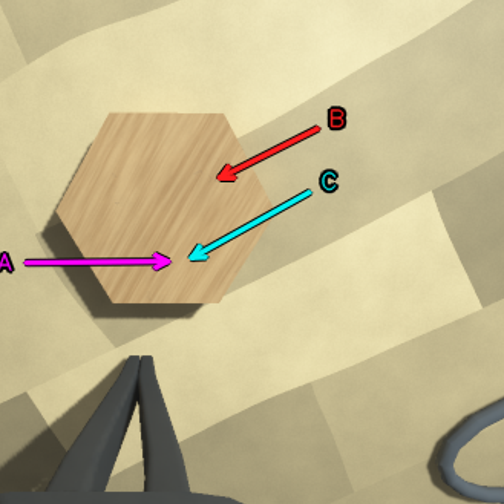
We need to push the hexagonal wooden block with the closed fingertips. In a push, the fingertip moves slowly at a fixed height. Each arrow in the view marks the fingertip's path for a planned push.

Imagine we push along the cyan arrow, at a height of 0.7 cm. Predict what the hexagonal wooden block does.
It slides, and turns clockwise by about 35° (seen from above).

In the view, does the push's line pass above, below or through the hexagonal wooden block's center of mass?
Below it

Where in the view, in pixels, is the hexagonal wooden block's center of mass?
(166, 209)

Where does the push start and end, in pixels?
From (309, 192) to (191, 257)
